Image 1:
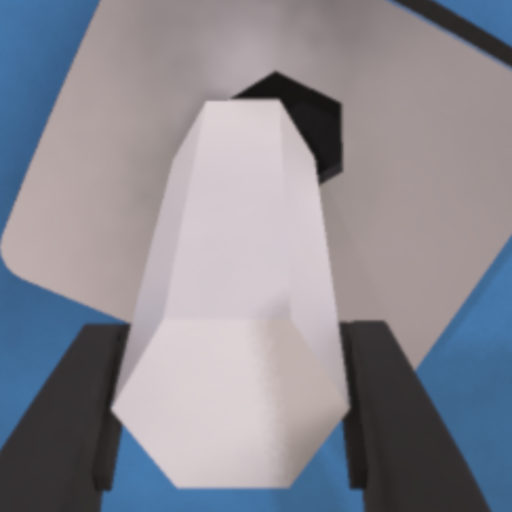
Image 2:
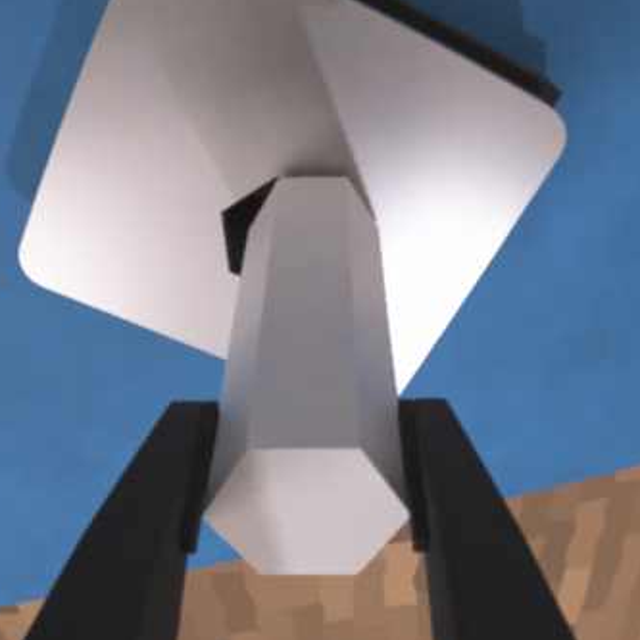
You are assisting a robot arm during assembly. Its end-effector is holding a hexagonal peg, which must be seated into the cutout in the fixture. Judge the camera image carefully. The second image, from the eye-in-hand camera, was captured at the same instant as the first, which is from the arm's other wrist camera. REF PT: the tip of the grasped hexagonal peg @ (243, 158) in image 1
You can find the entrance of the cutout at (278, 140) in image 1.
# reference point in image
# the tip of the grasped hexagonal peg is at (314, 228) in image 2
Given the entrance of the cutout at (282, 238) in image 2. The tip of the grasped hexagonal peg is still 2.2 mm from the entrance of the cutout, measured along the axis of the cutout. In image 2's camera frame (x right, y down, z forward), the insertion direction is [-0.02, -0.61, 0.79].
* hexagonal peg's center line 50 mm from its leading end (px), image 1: (238, 244)
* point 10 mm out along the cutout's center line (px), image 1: (279, 155)
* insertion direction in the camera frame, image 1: [-0.02, -0.56, 0.83]
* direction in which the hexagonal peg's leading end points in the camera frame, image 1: [-0.02, -0.53, 0.85]
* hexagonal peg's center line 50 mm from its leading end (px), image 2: (310, 330)
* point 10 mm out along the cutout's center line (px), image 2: (280, 254)
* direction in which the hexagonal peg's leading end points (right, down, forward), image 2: [-0.03, -0.64, 0.77]
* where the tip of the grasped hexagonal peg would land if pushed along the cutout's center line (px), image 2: (314, 225)
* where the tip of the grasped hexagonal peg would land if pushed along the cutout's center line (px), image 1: (243, 155)
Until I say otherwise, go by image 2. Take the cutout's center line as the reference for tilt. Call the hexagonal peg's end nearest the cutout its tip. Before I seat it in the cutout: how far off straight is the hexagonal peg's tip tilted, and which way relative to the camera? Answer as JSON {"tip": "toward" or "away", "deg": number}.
{"tip": "toward", "deg": 2}
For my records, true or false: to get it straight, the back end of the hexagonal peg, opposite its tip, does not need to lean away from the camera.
True
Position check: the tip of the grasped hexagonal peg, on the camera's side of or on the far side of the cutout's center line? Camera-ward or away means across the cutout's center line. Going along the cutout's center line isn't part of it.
camera's side
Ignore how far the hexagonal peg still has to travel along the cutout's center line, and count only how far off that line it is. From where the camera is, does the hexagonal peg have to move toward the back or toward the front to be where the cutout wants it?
back
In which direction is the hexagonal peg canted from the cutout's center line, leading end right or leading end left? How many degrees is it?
0°
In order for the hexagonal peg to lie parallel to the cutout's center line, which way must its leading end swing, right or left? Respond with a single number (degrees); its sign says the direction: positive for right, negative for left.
0
